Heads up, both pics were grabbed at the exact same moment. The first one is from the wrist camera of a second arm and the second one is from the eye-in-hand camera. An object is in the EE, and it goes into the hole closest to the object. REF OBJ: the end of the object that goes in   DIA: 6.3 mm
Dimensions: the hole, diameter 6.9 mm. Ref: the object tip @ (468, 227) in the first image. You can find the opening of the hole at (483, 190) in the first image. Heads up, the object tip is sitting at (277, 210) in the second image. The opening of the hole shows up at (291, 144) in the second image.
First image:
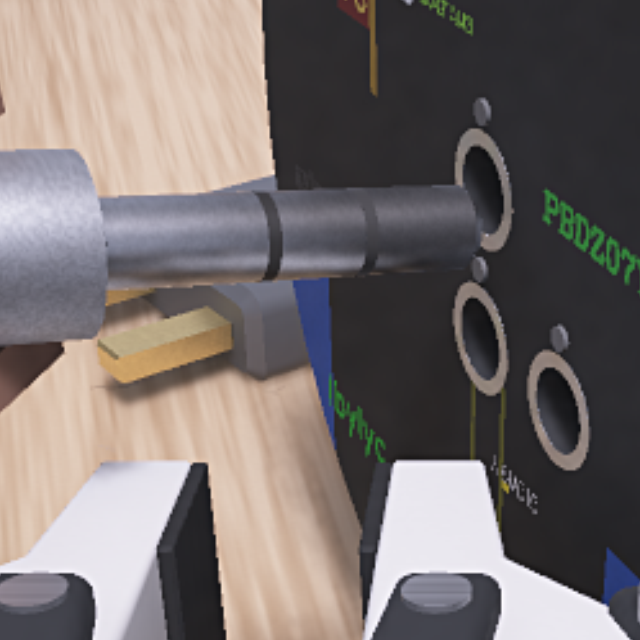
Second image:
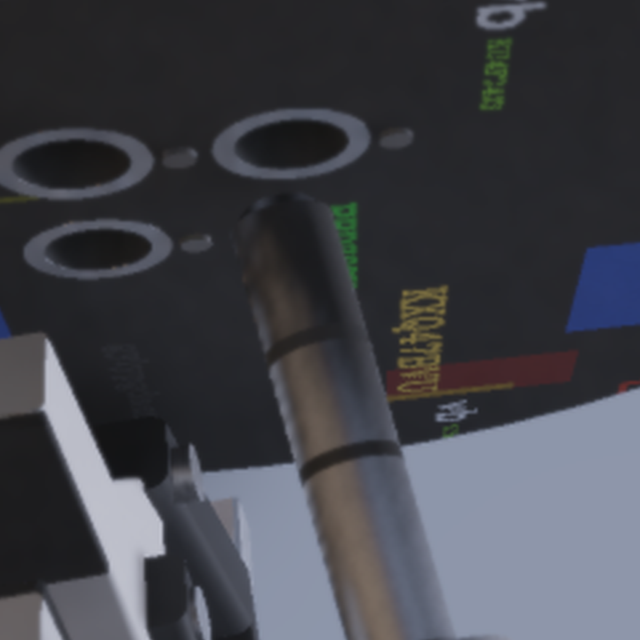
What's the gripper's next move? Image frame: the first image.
Swing the object's tail end 7 deg down in the image and 3 deg away from the camera, pivoting on its tip. Shift the object 2.5 mm up in the image and 2.1 mm away from the camera. Then slide it straight in.

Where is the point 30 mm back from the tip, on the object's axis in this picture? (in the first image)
(79, 245)

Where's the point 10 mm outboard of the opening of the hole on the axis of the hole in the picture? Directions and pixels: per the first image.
(366, 211)

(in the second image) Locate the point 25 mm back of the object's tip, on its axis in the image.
(387, 592)

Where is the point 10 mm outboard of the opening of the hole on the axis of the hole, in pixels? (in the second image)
(313, 301)

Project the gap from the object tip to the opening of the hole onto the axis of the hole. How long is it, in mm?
2.8 mm

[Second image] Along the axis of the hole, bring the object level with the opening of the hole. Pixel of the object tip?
(271, 167)

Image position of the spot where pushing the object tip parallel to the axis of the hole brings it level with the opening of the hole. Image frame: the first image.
(500, 220)

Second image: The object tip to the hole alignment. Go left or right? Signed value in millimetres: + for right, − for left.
+1.4

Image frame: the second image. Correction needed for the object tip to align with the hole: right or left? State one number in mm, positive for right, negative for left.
+1.4
